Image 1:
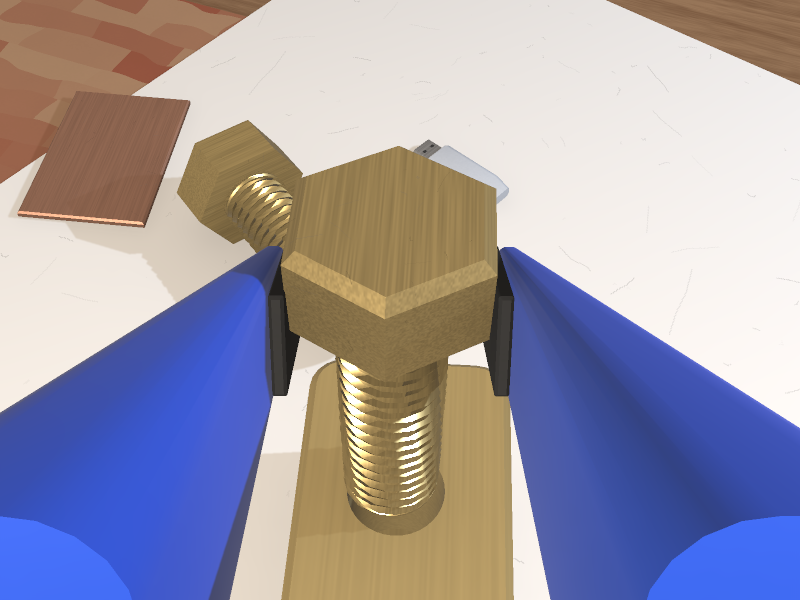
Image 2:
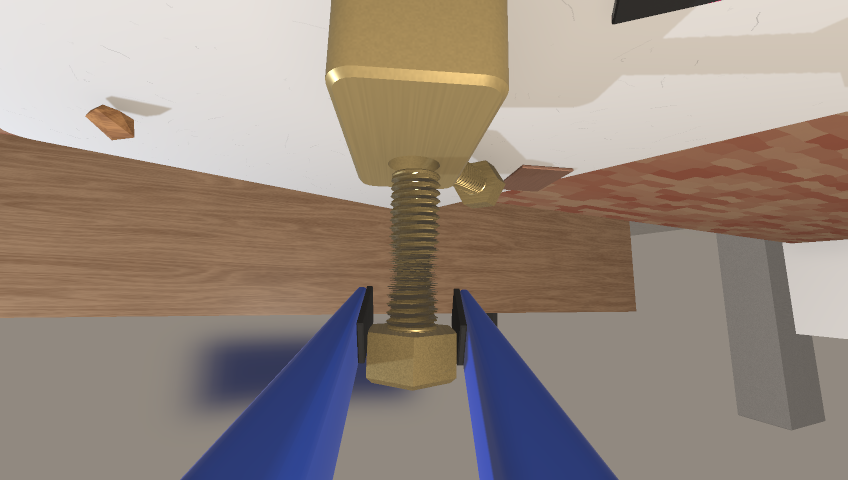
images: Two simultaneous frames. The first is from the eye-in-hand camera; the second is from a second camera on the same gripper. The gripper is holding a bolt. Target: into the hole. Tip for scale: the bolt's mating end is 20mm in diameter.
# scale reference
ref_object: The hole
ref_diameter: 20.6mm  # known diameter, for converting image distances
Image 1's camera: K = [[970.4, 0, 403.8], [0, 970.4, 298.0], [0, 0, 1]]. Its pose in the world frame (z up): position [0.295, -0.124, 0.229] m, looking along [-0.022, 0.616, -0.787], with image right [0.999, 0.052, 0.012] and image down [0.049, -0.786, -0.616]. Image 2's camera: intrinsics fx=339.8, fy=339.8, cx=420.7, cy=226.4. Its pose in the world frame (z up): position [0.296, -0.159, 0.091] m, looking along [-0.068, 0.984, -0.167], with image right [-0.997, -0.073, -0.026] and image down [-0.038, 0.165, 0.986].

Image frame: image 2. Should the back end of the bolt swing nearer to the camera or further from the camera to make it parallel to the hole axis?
nearer

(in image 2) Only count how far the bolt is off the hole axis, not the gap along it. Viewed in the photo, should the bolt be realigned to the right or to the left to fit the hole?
Left

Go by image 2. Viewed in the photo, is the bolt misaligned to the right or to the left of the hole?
Right

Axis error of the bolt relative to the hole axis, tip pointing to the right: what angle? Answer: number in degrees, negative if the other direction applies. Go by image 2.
0.0

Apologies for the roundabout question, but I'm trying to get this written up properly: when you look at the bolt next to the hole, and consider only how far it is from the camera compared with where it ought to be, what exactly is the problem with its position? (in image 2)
It's too far from the camera

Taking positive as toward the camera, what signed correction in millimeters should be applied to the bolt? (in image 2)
+1.3 mm

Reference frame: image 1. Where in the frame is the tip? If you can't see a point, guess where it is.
[391, 476]

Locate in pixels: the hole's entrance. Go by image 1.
[395, 489]

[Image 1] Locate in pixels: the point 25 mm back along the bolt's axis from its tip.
[391, 409]

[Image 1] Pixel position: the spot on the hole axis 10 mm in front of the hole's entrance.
[396, 466]

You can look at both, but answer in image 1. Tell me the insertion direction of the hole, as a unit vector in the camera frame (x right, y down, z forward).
[-0.01, 0.62, 0.79]

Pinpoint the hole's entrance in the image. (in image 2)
[414, 165]

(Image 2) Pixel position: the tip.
[416, 175]

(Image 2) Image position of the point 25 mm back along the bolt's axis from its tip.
[414, 237]

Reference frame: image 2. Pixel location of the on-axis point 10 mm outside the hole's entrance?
[413, 189]

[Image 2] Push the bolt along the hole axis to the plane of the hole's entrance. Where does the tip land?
[416, 166]

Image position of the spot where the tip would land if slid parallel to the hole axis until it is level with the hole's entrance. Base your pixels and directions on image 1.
[391, 484]

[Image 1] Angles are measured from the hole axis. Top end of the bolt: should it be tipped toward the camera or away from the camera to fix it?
toward

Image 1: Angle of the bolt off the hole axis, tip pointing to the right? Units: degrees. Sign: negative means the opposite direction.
0.0
